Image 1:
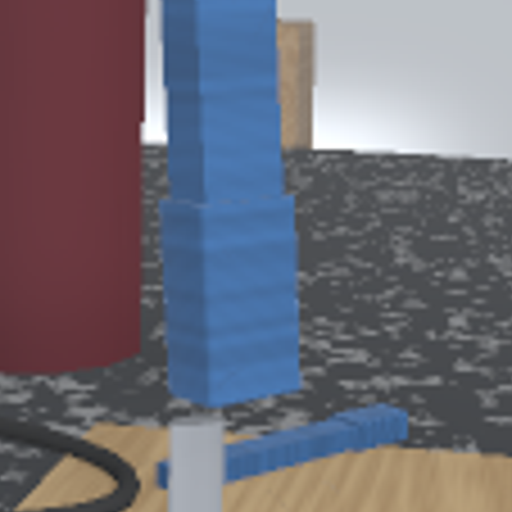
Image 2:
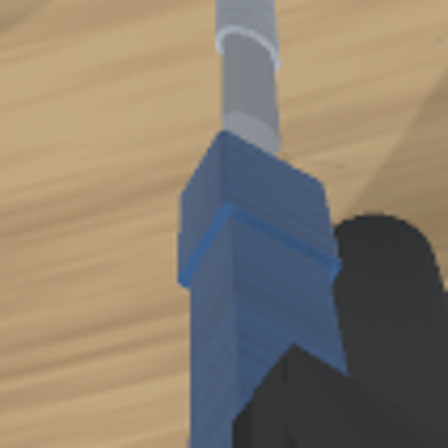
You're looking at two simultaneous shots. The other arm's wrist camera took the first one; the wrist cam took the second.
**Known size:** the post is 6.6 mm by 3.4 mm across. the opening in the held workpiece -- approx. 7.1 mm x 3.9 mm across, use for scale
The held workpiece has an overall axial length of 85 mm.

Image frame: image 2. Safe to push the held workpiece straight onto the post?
Not yet. Swing the held workpiece's rear end 4° away from the camera, pivoting on its leading end. Twist it 4° clockwise, as seen from its rear end. Shift the held workpiece 4.4 mm toward the camera. Then guide it straight on.
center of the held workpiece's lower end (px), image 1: (234, 393)
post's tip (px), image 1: (197, 420)
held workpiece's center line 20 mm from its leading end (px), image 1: (226, 204)
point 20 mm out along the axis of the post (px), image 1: (200, 236)
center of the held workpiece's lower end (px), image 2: (251, 191)
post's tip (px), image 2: (251, 134)
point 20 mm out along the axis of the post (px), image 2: (255, 221)
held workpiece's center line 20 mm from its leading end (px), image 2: (258, 270)
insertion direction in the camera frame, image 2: [-0.01, -0.41, 0.91]
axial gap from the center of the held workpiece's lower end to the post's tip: 3.6 mm
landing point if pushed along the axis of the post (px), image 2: (251, 176)
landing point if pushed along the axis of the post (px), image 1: (234, 426)
